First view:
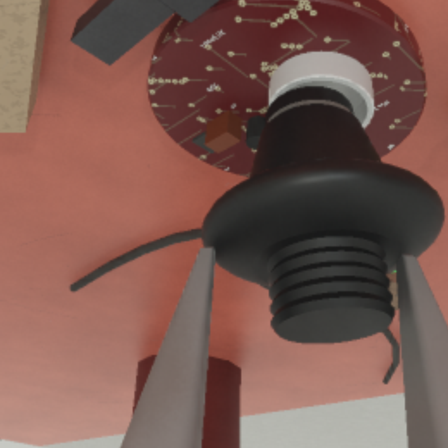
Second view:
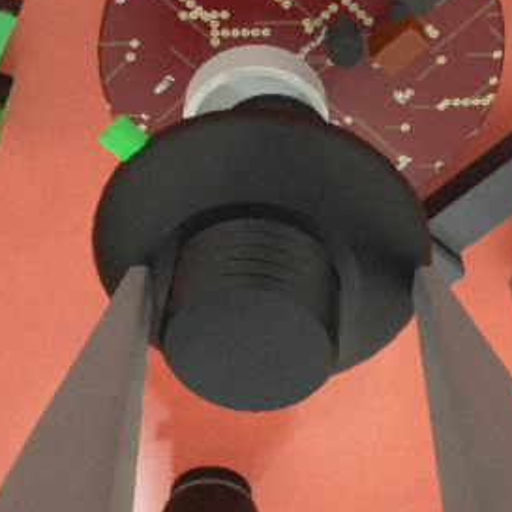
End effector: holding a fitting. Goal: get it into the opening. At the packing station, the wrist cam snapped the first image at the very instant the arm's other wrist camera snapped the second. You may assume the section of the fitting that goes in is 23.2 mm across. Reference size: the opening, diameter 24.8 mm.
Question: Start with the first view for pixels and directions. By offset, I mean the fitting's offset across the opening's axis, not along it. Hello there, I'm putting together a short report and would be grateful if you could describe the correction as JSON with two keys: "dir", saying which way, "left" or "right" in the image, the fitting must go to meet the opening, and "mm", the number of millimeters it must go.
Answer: {"dir": "right", "mm": 3.2}

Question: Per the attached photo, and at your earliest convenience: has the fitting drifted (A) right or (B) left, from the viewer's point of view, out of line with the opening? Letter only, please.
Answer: B

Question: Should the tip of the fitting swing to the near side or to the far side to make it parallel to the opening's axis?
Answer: far side

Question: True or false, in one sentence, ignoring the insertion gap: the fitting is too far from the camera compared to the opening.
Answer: False, it is not too far from the camera.

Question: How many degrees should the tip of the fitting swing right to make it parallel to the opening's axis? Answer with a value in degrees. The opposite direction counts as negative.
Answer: 5

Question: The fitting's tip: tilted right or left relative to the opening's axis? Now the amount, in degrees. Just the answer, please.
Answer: 5° left
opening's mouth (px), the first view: (320, 112)
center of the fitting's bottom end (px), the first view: (308, 113)
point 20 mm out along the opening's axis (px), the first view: (321, 174)
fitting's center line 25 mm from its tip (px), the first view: (318, 195)
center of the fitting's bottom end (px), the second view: (274, 143)
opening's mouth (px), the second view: (256, 130)
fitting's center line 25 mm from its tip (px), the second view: (264, 221)
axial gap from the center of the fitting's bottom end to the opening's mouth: 1.9 mm
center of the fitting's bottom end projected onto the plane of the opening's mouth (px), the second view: (273, 137)
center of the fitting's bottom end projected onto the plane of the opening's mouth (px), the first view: (308, 107)

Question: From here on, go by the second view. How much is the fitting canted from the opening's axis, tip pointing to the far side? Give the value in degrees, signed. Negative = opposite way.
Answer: 2

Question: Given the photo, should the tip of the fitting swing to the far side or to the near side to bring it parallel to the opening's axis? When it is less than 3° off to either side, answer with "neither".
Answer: neither

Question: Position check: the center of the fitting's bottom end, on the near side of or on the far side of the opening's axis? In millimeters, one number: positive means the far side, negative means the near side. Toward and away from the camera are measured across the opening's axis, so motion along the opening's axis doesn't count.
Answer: 1.8
